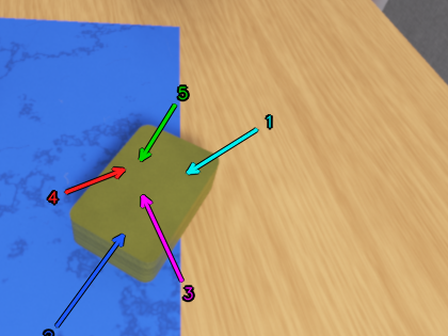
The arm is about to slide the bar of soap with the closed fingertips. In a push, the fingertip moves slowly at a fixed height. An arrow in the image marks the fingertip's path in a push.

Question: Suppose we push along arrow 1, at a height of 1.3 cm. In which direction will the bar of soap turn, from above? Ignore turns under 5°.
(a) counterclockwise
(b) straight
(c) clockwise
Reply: b
